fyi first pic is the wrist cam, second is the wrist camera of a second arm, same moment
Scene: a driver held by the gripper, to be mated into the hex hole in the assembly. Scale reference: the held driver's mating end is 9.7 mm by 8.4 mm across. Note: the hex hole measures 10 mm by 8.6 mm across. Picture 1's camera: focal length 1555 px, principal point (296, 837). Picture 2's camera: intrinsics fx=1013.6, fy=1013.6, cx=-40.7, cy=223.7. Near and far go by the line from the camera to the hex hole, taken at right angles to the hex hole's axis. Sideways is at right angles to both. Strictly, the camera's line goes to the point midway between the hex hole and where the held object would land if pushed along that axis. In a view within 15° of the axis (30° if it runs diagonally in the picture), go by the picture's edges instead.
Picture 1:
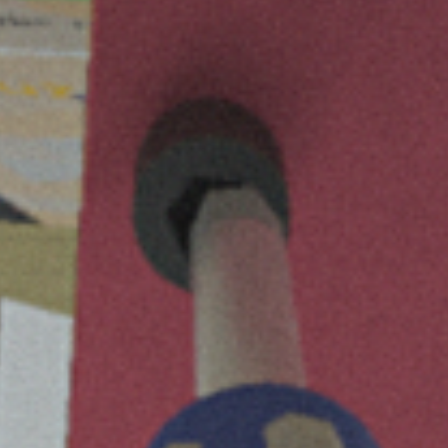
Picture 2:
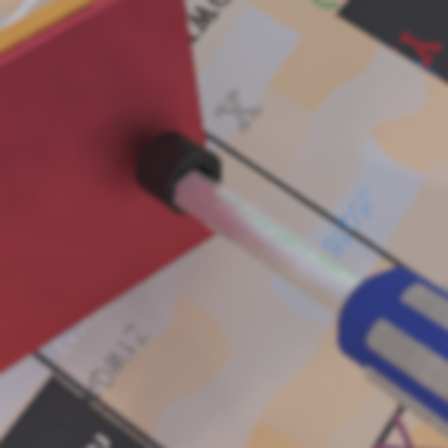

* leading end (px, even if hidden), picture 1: (235, 227)
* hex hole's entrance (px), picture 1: (212, 220)
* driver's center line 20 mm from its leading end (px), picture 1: (243, 307)
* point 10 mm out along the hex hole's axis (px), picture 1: (213, 257)
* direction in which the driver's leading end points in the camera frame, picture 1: [-0.07, -0.68, 0.73]
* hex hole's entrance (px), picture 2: (196, 183)
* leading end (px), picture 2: (188, 188)
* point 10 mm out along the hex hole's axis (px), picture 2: (225, 202)
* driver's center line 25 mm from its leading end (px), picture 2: (262, 237)
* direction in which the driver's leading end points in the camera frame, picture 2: [-0.48, -0.45, 0.75]
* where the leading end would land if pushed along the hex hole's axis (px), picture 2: (187, 187)
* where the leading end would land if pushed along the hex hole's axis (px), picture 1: (235, 226)

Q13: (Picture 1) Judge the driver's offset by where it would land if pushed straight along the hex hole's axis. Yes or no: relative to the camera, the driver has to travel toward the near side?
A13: Yes

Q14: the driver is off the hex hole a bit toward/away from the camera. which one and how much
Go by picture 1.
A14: away, 0.8 mm

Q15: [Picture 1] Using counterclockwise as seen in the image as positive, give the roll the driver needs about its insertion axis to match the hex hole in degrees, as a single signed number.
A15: -15

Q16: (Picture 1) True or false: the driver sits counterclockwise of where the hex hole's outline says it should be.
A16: True.

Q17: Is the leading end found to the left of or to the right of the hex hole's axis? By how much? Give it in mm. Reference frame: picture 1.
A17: 2.5 mm right

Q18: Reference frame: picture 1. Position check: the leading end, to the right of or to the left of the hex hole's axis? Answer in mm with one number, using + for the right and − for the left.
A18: 2.5

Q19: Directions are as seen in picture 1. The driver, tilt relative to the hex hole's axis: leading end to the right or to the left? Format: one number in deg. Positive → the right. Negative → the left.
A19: -1
